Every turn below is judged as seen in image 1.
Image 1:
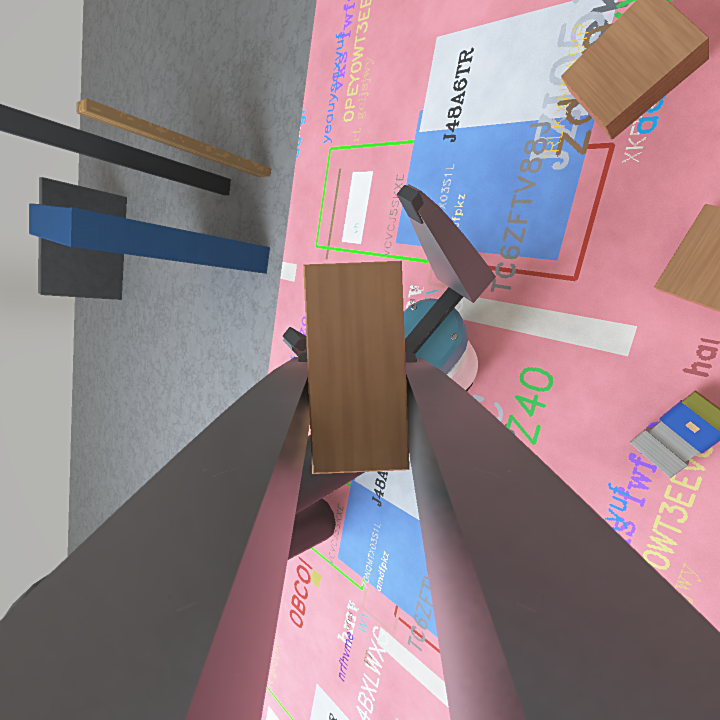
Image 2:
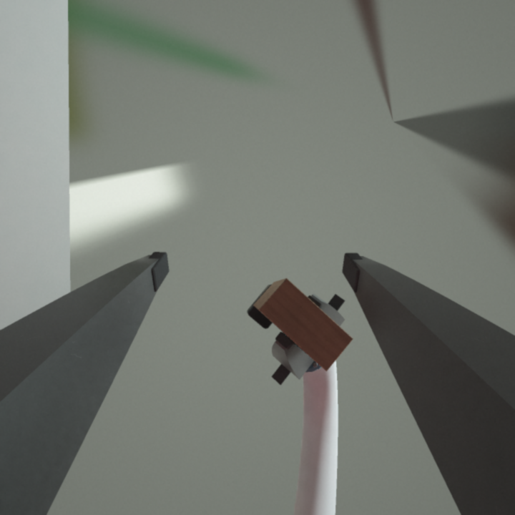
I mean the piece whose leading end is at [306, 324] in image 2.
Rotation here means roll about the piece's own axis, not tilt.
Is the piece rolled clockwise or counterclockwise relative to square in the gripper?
Counterclockwise
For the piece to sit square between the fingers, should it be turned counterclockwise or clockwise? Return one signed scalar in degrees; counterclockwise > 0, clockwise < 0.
-2.5
